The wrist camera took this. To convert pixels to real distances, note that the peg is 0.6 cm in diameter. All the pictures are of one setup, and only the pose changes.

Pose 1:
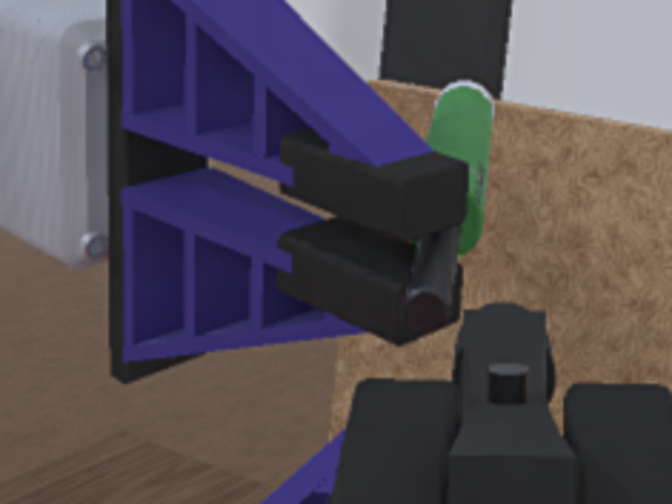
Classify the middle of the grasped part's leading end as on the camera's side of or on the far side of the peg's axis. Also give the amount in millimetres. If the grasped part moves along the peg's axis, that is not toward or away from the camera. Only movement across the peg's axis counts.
3.2 mm to the far side
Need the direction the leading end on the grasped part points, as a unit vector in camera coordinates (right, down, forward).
[0.02, -0.02, 1.00]

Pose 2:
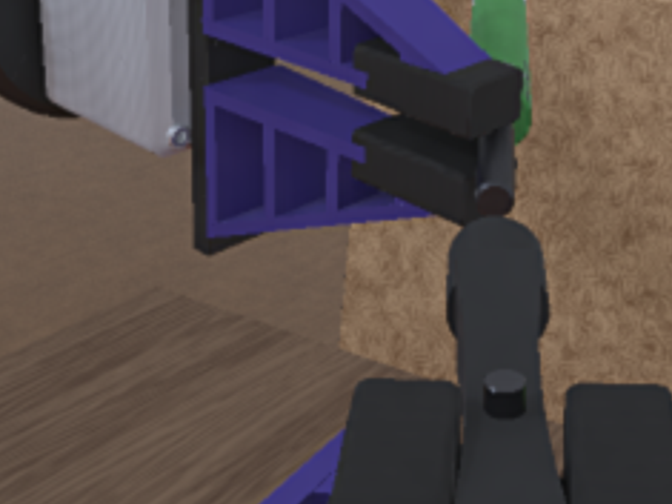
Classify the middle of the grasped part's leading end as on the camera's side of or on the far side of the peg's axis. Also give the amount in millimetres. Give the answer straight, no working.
5.1 mm to the camera's side
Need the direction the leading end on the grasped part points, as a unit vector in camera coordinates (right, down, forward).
[0.01, -0.29, 0.96]

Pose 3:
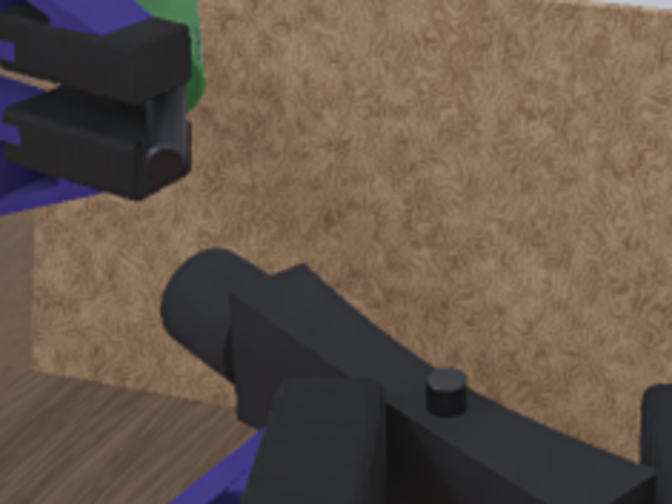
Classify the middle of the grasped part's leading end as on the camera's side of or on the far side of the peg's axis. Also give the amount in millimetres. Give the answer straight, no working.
4.8 mm to the far side
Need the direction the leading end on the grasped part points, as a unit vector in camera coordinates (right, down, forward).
[-0.67, -0.23, 0.70]

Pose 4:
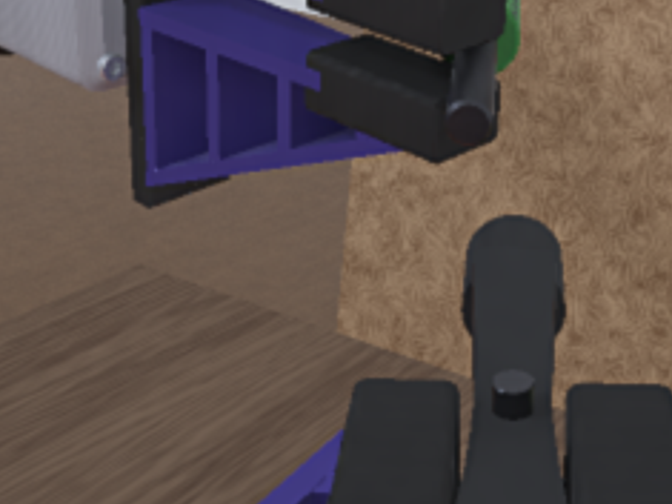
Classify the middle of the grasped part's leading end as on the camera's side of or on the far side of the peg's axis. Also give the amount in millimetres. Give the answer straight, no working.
17.2 mm to the far side
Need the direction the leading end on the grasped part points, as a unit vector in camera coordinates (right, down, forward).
[0.05, -0.30, 0.95]

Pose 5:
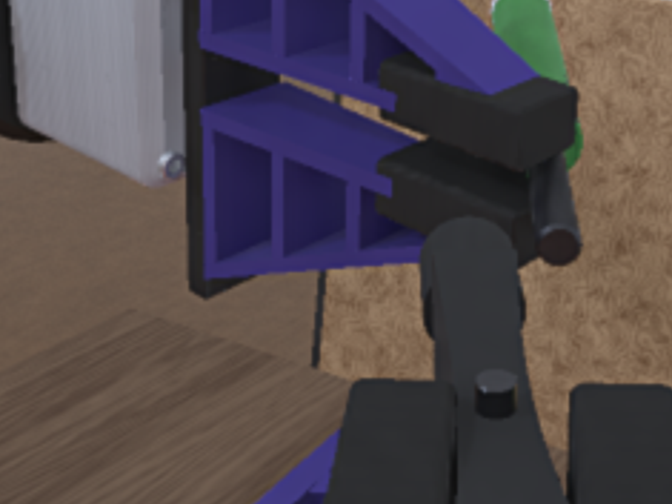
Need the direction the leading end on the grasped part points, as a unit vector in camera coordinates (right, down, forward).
[-0.06, -0.29, 0.95]

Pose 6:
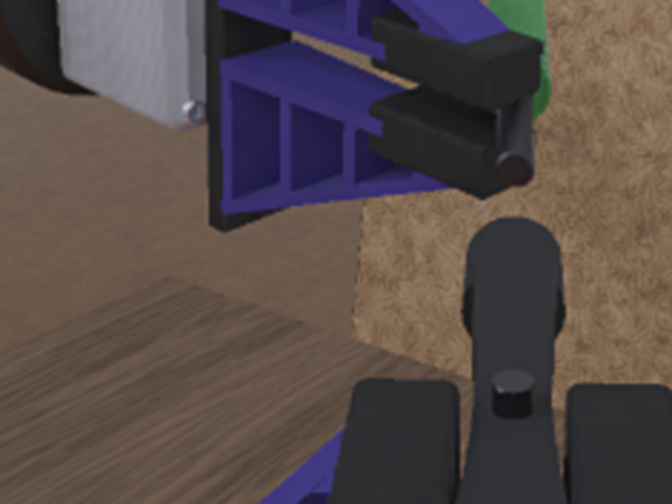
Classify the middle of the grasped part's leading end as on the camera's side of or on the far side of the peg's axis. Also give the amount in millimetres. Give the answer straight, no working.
0.0 mm
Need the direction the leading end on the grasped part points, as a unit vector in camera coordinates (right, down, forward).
[0.05, -0.30, 0.95]

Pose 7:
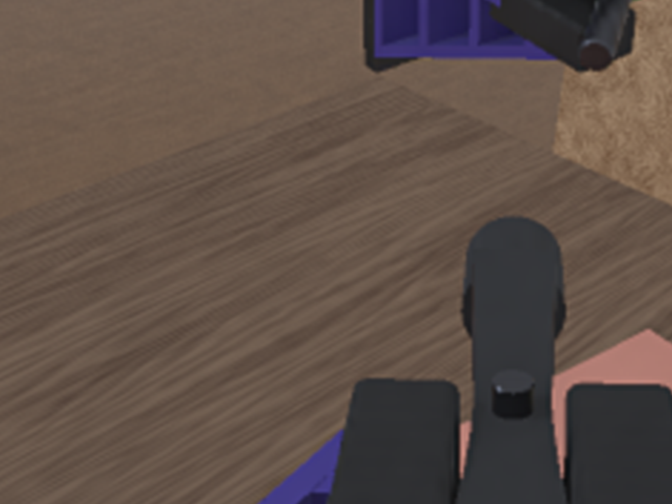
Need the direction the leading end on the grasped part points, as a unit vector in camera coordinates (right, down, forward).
[0.05, -0.30, 0.95]

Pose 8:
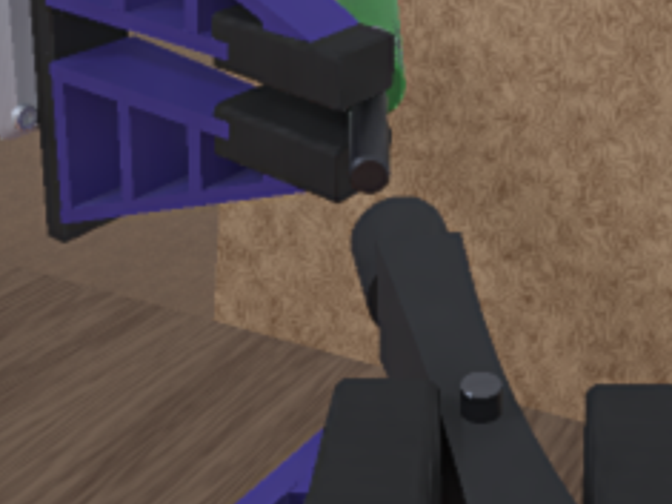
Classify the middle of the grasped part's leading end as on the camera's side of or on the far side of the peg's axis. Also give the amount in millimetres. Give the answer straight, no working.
1.5 mm to the camera's side
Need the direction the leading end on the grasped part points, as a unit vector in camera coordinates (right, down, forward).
[-0.22, -0.36, 0.90]
